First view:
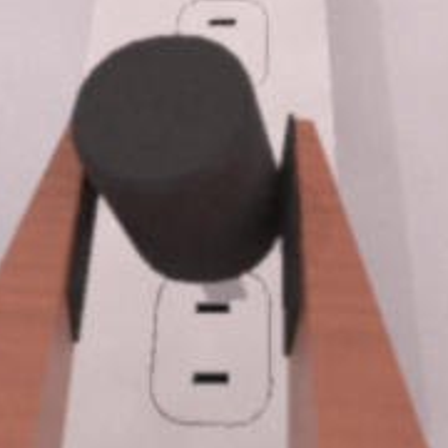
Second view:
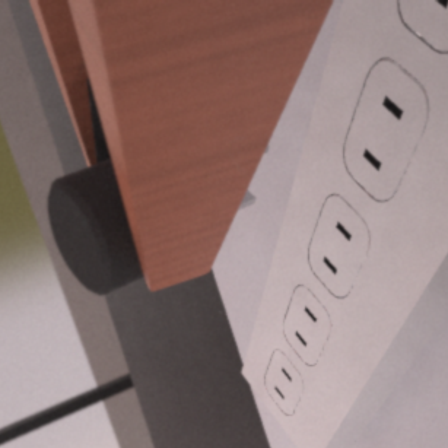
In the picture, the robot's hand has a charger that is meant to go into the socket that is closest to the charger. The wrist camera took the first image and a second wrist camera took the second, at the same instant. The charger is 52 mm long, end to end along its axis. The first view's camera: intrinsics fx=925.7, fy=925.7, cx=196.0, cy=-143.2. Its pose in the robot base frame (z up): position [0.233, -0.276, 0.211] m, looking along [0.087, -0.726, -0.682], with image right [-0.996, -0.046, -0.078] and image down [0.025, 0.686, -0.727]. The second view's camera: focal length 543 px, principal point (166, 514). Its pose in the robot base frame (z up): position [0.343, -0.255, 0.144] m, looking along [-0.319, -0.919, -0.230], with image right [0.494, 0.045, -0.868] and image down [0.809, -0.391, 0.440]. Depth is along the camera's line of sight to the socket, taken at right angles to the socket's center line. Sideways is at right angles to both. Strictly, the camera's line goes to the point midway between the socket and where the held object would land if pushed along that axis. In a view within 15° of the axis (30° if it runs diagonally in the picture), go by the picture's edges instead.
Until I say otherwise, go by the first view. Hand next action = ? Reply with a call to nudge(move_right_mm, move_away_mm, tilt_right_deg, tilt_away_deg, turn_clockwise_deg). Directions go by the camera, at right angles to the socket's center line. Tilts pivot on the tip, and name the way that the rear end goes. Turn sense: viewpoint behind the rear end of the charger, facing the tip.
nudge(-5.3, -0.2, 7, 2, 0)

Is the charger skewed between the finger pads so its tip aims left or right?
right
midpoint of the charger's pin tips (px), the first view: (228, 256)
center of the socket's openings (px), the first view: (211, 342)
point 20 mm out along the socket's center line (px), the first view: (204, 300)
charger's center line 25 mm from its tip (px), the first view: (199, 192)
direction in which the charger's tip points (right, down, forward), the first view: [0.20, 0.68, 0.71]
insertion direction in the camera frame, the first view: [0.08, 0.73, 0.68]
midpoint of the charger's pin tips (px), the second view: (254, 168)
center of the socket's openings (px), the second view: (381, 134)
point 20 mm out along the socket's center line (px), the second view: (318, 157)
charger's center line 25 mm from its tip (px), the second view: (173, 201)
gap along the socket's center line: 35.3 mm
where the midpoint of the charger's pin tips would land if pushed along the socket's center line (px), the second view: (367, 128)
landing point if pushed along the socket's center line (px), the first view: (238, 336)
